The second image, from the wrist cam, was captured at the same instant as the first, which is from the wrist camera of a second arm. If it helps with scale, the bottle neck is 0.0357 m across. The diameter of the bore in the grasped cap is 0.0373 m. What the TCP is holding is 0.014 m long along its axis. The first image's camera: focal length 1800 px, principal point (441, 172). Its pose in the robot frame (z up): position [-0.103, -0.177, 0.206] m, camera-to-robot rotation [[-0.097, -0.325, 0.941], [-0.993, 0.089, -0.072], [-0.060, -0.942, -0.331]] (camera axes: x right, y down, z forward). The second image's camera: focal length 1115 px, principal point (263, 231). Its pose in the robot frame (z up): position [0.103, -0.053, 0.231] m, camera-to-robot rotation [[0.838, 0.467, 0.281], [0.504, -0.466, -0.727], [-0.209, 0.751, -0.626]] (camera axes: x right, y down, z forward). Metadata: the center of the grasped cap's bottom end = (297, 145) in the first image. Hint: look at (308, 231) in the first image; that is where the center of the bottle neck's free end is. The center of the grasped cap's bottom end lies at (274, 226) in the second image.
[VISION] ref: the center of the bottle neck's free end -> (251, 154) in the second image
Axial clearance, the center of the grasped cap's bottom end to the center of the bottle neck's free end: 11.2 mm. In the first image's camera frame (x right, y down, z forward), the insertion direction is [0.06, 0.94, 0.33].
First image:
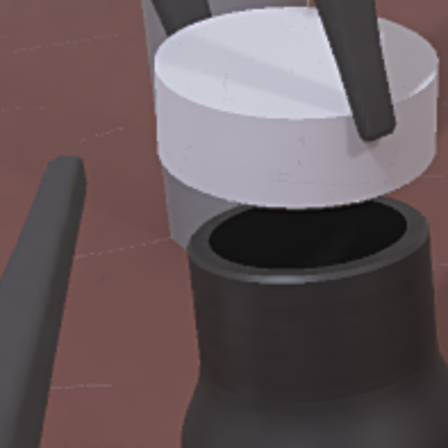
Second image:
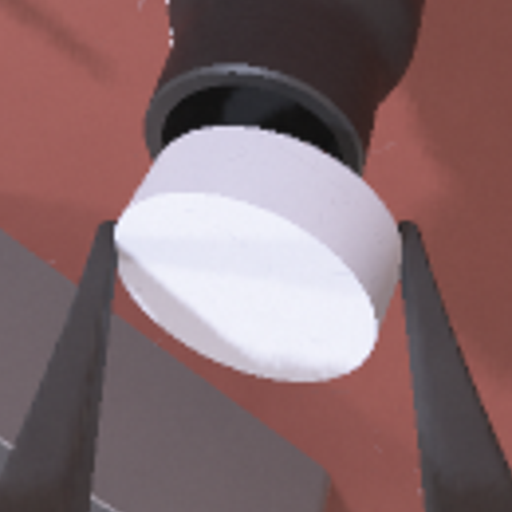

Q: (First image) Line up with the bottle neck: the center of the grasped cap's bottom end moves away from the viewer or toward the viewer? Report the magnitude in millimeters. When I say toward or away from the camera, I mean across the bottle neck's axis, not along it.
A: Toward, 6.7 mm

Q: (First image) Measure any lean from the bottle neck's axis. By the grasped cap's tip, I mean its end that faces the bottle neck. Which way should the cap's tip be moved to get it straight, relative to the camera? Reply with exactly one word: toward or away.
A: toward

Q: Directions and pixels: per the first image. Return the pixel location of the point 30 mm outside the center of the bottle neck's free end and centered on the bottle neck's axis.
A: (290, 33)

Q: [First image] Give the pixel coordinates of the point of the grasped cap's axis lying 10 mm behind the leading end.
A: (297, 83)

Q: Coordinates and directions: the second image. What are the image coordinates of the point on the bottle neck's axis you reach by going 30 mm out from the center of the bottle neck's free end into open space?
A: (205, 305)

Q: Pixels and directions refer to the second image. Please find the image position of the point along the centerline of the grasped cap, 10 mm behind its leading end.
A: (250, 274)

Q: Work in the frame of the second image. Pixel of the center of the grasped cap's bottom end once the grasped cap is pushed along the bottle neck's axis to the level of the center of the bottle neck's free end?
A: (288, 173)

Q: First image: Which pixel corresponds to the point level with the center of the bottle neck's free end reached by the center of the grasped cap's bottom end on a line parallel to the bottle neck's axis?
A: (303, 215)
